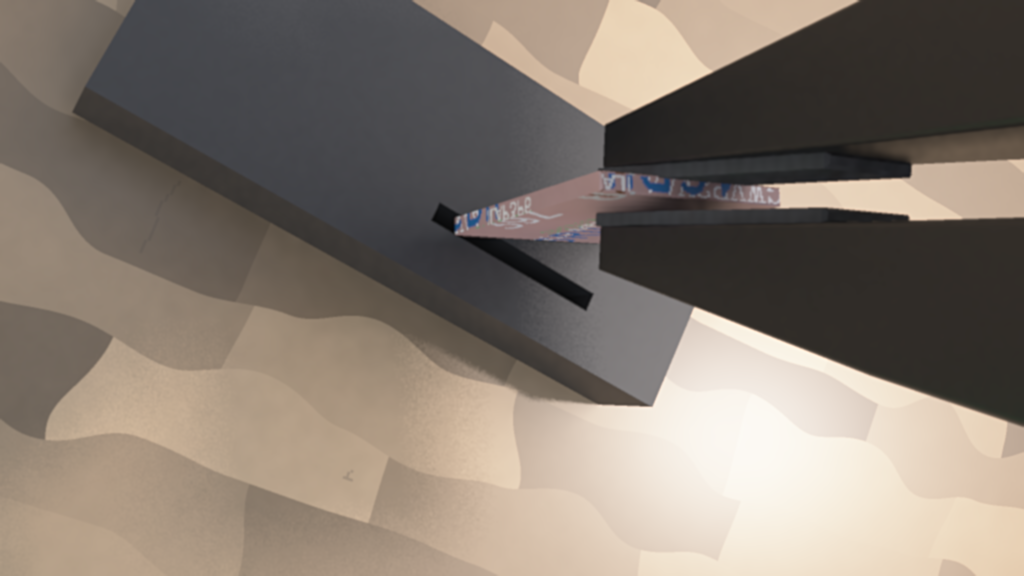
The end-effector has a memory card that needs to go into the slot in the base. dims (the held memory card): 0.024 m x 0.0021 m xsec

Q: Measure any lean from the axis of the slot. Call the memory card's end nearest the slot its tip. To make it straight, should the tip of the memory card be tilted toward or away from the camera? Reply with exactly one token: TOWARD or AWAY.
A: AWAY
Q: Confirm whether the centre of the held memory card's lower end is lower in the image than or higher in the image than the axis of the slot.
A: Higher
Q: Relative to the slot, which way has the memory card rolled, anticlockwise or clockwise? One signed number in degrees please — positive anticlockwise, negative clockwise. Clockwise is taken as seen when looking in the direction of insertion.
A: 27
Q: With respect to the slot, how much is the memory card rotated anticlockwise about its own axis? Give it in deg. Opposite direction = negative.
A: 27
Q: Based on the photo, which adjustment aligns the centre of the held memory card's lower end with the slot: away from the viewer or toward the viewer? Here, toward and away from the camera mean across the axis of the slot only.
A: Toward
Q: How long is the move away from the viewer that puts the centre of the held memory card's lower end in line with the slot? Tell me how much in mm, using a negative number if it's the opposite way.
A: -2.6
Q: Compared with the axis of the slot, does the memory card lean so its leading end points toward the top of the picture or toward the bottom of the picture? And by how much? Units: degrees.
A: Down, 1 degree
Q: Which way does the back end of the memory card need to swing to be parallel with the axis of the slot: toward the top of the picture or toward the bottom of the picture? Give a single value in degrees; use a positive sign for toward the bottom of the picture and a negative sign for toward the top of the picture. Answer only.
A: 1
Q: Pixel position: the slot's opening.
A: (514, 258)
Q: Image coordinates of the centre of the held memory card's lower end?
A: (538, 231)
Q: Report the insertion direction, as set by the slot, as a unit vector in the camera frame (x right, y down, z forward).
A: [-0.41, 0.07, 0.91]
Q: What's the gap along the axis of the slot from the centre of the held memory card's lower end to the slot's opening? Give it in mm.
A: 3.2 mm
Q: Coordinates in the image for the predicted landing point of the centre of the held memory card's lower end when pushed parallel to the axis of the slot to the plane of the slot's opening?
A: (527, 234)
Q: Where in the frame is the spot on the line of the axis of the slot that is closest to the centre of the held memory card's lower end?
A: (525, 255)
